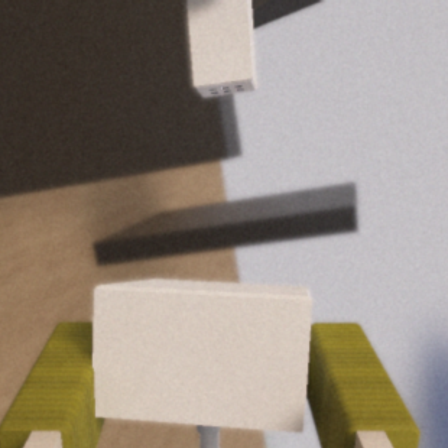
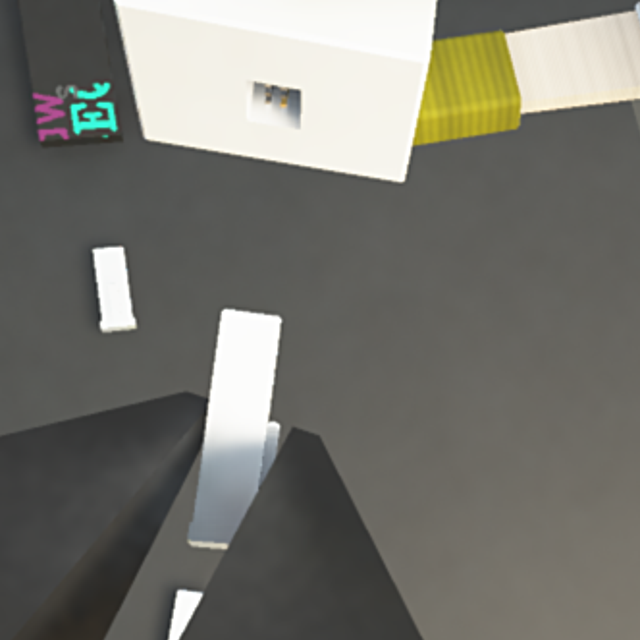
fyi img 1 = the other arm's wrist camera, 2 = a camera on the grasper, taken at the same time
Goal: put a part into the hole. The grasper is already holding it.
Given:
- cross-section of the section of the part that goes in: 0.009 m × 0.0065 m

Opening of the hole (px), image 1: (214, 285)
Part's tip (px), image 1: (226, 89)
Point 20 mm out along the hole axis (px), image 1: (220, 161)
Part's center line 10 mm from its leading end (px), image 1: (221, 21)
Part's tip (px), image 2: (251, 322)
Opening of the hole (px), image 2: (273, 105)
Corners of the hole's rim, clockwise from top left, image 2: (245, 79), (301, 89), (300, 130), (247, 120)
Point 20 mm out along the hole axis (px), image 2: (250, 243)
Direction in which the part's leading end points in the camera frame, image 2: [0.07, -0.97, 0.23]
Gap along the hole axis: 30.6 mm
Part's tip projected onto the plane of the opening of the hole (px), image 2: (288, 105)
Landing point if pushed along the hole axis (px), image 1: (217, 286)

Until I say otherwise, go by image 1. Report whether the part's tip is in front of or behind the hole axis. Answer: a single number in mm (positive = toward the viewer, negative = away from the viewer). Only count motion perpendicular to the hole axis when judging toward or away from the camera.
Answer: 1.9

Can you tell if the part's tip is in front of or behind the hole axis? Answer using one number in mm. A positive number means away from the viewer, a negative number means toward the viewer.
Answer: -1.9

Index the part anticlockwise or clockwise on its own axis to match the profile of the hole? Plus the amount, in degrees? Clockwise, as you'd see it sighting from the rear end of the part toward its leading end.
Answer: 3° anticlockwise

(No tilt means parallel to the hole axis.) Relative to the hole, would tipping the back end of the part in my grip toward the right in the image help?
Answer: Yes

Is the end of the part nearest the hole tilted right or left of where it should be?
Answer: right

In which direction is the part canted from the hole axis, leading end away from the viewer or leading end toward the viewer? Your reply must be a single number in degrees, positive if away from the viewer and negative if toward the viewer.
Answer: 0

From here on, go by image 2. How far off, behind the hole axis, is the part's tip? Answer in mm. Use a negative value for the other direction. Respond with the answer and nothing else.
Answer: -0.9

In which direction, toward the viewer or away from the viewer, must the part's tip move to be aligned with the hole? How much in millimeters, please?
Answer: 0.9 mm away
